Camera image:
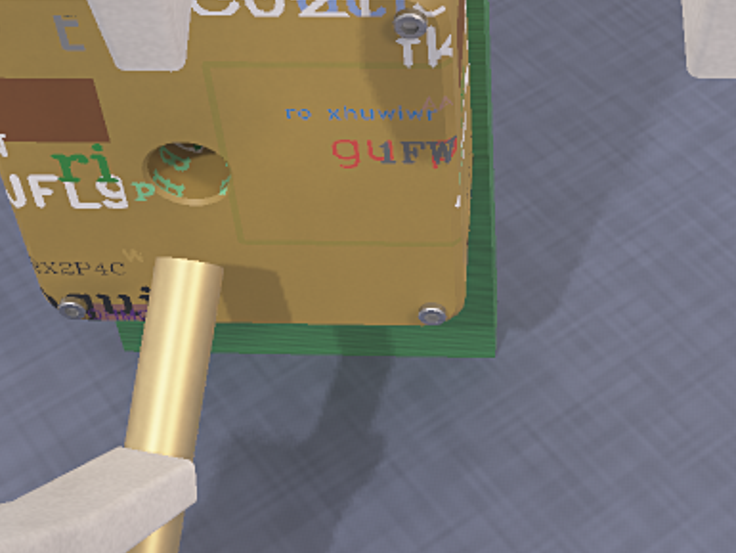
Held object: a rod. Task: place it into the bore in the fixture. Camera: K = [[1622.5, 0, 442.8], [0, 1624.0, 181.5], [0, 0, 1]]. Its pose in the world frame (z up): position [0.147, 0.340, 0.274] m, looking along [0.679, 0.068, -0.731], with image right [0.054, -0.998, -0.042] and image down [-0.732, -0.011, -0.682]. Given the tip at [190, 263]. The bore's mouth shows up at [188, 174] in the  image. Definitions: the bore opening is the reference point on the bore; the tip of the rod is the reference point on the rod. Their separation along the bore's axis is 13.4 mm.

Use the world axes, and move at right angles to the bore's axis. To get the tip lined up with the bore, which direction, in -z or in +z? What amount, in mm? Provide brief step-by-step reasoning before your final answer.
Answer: Move right ≈ -3.1 mm, along [0.00, -0.96, -0.29]
Move away from the camera ≈ -4.8 mm, along [0.00, 0.29, -0.96]
z: -3.1 × -0.29 + -4.8 × -0.96 = 5.5 mm
So: +z, 5.5 mm
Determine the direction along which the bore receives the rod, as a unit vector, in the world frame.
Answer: [1.00, 0.00, 0.00]
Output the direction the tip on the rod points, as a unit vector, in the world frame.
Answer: [0.83, -0.11, 0.54]
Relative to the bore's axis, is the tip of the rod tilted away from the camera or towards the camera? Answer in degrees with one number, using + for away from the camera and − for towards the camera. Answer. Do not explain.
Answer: -33
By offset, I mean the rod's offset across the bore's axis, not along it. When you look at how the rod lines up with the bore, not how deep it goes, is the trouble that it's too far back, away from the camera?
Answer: Yes
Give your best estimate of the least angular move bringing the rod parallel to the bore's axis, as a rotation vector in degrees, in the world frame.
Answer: [0, 33, 7]
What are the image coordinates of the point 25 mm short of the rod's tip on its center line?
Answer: [163, 427]
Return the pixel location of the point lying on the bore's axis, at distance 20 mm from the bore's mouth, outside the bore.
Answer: [166, 273]
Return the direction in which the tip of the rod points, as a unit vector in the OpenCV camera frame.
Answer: [0.14, -0.98, 0.17]
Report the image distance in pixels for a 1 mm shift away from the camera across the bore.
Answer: 4.3
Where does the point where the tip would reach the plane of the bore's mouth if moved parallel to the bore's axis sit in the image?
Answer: [203, 198]
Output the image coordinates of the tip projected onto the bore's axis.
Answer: [173, 239]
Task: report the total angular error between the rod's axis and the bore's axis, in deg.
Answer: 33 degrees
